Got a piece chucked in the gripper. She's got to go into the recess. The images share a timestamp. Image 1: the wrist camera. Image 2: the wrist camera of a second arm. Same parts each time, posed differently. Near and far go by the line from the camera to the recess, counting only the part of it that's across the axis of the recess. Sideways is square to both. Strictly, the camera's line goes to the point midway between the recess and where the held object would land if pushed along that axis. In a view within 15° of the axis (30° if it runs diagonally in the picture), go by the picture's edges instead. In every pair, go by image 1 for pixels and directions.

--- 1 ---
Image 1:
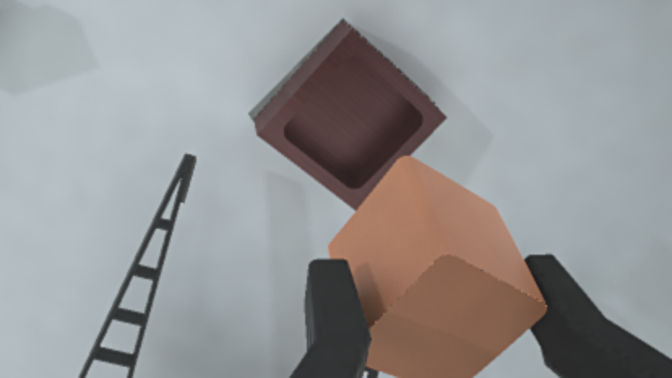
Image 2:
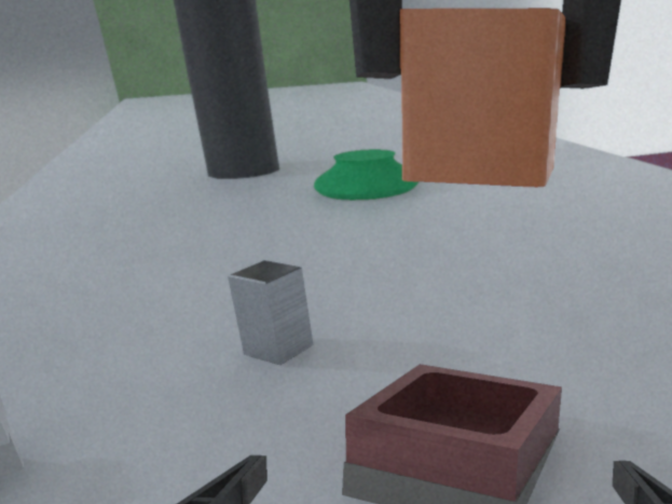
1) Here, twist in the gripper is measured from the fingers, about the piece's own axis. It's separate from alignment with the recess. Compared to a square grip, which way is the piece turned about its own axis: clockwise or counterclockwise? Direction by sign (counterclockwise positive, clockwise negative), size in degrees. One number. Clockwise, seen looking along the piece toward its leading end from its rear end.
-28
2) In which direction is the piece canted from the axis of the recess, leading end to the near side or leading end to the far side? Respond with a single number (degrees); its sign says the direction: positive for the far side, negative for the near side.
-4
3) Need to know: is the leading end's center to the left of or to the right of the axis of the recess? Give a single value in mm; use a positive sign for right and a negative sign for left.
0
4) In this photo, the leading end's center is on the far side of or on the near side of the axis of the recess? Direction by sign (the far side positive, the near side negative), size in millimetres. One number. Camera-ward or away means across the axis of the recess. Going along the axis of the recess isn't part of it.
4
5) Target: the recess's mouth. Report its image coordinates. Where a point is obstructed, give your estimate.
(354, 125)
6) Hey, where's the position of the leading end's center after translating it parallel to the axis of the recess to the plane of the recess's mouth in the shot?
(360, 133)
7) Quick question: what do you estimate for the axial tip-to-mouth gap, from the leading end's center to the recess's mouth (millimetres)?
63 mm

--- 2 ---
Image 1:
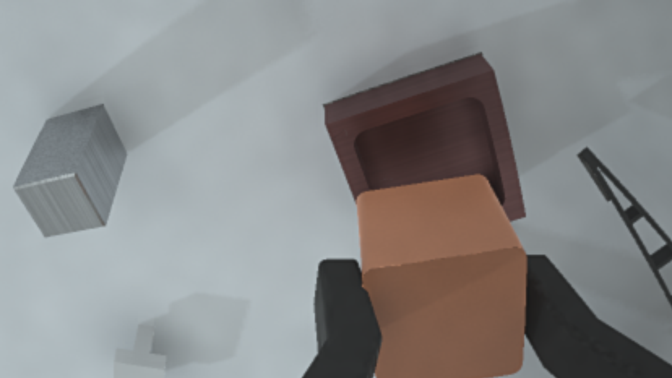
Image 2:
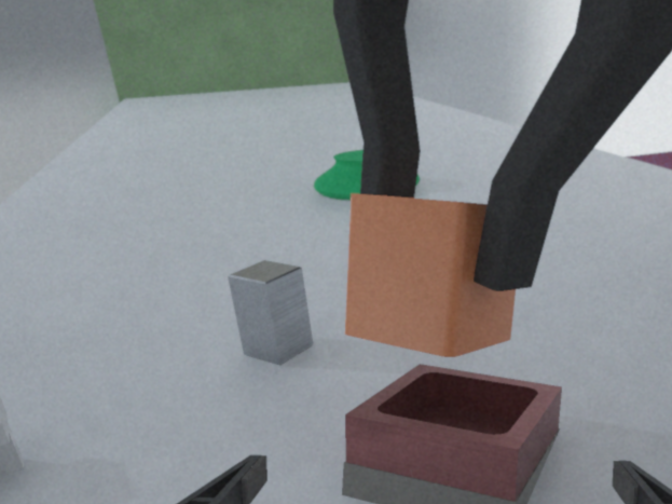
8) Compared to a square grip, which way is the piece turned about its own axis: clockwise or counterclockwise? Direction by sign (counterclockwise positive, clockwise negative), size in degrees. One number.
15
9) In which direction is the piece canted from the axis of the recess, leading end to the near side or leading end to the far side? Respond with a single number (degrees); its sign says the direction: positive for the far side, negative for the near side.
5
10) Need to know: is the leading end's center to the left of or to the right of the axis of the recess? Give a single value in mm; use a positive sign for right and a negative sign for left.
-7
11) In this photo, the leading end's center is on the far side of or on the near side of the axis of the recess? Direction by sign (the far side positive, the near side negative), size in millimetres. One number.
8
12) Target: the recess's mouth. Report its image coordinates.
(433, 172)
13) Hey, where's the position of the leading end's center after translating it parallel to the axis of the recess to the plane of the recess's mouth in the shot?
(417, 202)
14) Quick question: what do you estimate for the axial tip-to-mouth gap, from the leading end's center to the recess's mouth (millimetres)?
20 mm
